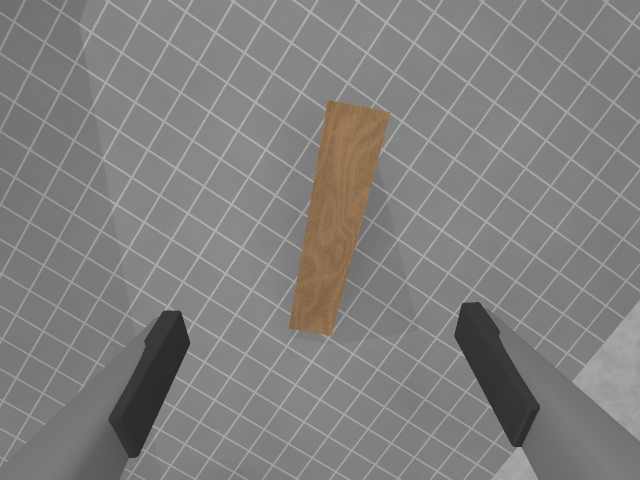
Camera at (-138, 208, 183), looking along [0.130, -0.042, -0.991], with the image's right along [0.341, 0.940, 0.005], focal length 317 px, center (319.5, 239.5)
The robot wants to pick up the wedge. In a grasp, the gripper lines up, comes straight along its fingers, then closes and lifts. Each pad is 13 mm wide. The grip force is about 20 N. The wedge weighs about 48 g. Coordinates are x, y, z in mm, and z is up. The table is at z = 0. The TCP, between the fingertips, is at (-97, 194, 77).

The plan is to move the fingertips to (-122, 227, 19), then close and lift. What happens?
It's held firmly, and lifts cleanly.

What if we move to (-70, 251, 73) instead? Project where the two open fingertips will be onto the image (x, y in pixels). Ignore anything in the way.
(365, 336) and (623, 329)

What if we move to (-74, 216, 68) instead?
(273, 351) and (520, 344)

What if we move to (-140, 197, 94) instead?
(111, 210) and (450, 201)

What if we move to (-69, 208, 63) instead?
(259, 361) and (494, 355)
